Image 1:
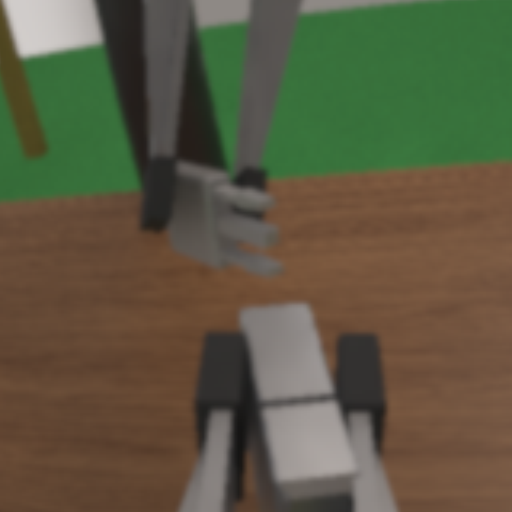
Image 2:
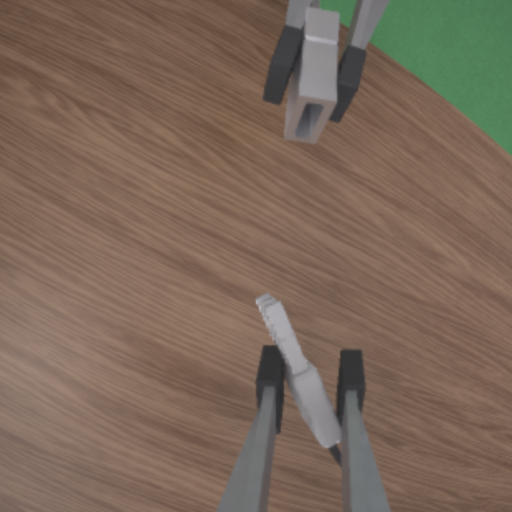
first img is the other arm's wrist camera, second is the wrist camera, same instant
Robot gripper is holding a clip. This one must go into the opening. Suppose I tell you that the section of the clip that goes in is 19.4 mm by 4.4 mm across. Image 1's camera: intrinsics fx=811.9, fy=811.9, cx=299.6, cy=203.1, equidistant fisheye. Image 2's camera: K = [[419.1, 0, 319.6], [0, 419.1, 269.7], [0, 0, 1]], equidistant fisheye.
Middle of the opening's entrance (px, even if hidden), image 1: (274, 369)
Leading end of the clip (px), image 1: (271, 238)
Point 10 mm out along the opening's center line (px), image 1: (265, 331)
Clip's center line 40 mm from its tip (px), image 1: (181, 208)
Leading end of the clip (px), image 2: (266, 299)
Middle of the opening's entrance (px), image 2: (307, 121)
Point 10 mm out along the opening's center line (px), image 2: (305, 152)
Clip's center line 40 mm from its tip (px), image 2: (320, 420)
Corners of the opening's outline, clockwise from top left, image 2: (306, 102), (324, 105), (309, 138), (293, 136)
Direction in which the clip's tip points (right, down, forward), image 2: [-0.36, -0.92, -0.18]
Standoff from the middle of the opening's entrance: 51.3 mm
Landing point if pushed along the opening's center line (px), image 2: (280, 130)
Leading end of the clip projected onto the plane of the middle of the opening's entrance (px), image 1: (316, 397)

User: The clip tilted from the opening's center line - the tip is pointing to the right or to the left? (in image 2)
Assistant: Left

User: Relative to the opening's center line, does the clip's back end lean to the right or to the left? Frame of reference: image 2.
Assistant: Right

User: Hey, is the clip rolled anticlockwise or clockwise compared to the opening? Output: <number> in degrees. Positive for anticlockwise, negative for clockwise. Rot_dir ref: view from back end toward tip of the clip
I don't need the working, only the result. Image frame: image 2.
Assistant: -2

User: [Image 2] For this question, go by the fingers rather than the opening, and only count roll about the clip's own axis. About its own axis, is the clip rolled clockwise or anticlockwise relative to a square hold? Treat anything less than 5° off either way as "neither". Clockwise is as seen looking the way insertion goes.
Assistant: Clockwise

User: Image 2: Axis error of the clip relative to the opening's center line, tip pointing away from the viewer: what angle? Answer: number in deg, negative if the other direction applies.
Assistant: -20

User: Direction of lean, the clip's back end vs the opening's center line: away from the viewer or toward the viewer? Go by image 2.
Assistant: Away

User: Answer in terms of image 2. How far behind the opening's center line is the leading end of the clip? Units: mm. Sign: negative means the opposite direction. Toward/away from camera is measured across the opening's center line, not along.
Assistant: 6.2

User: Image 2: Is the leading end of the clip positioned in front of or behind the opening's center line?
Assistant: Behind

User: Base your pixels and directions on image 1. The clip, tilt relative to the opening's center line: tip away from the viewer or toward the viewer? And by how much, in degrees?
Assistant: Toward, 10°

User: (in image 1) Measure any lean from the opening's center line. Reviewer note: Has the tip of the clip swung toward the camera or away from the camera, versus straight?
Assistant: The tip has swung 10° toward the camera.

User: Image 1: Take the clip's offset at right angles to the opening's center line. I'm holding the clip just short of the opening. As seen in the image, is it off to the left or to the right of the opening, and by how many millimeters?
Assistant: To the right, 5.5 mm
